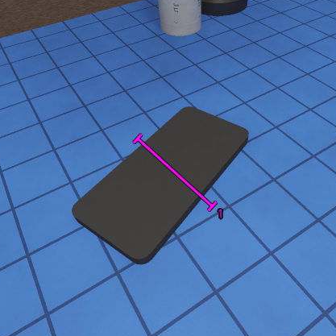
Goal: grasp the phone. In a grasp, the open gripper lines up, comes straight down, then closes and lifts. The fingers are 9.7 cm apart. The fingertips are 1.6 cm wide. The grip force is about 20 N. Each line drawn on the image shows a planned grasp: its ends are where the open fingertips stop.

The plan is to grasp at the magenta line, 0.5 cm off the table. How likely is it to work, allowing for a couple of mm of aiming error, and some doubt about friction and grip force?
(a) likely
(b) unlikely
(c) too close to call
b
